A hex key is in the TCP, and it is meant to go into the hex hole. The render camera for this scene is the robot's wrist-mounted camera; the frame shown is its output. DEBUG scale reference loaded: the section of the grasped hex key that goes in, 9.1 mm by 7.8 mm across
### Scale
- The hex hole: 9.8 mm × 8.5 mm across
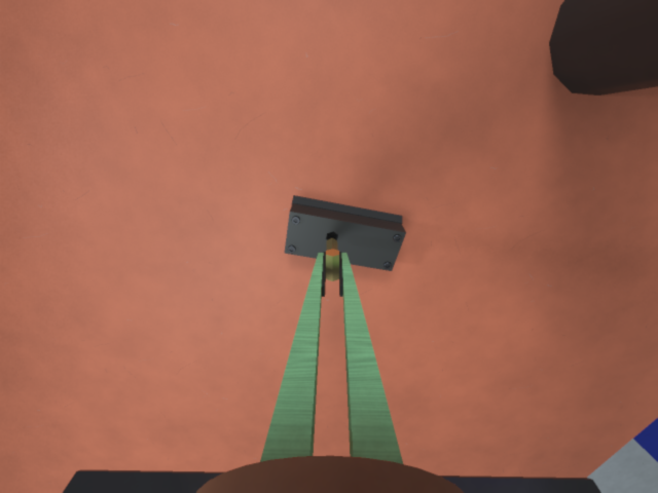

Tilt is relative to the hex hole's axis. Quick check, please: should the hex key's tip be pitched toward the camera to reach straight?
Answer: Yes
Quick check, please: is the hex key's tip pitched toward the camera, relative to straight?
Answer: No
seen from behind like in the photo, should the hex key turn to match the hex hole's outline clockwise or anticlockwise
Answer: clockwise
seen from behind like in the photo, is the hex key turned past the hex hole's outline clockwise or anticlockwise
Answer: anticlockwise
